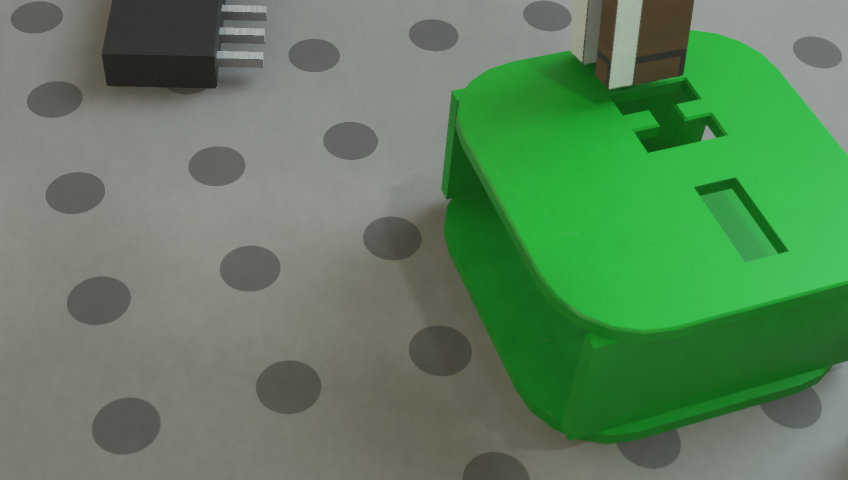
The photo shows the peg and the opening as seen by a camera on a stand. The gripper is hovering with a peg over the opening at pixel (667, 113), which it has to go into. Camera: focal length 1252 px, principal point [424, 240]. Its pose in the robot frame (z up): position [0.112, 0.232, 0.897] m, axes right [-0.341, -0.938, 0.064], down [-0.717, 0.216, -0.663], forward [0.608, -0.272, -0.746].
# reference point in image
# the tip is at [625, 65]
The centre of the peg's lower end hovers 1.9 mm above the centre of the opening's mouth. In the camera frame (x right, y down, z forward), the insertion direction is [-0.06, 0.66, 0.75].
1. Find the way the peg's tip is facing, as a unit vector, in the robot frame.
[-0.23, 0.03, -0.97]
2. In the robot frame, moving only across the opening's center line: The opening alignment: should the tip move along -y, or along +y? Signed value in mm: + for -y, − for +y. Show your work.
Move right ≈ 9.5 mm, along [-0.59, -0.81, 0.00]
Move farther from the camera ≈ -8.4 mm, along [0.81, -0.59, 0.00]
y: 9.5 × -0.81 + -8.4 × -0.59 = -2.7 mm
Answer: 2.7
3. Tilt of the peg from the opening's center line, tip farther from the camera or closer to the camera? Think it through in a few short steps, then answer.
If it were straight, the peg would be seen about 51° from end-on
It's seen about 63° from end-on
Its back end leans 63 - 51 = 12° farther from the camera, so its tip points closer to the camera
Answer: closer
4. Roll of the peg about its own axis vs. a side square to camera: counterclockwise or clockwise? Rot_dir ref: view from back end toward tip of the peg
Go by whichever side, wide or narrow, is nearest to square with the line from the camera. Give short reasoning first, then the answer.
Across its tip, its midline runs from [591, 71] to [659, 59]
Square to the camera, that would run from [586, 61] to [665, 68]
So it's rolled about 31° counterclockwise
Answer: counterclockwise
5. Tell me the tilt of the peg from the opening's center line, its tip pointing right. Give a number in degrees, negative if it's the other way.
6
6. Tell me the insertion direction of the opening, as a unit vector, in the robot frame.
[0.00, 0.00, -1.00]
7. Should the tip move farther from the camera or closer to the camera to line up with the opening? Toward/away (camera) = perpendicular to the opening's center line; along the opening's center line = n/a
closer
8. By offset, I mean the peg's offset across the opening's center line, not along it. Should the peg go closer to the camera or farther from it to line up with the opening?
Closer
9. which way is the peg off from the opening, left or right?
left
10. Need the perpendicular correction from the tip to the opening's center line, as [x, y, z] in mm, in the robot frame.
[-12.3, -2.7, 0.0]
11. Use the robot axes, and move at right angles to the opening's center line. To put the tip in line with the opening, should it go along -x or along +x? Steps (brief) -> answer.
Move right ≈ 9.5 mm, along [-0.59, -0.81, 0.00]
Move farther from the camera ≈ -8.4 mm, along [0.81, -0.59, 0.00]
x: 9.5 × -0.59 + -8.4 × 0.81 = -12.4 mm
Answer: -x
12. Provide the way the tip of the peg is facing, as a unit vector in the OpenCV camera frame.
[-0.01, 0.81, 0.58]
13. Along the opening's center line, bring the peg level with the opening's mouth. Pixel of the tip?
[623, 73]
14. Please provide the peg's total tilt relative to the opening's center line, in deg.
13°
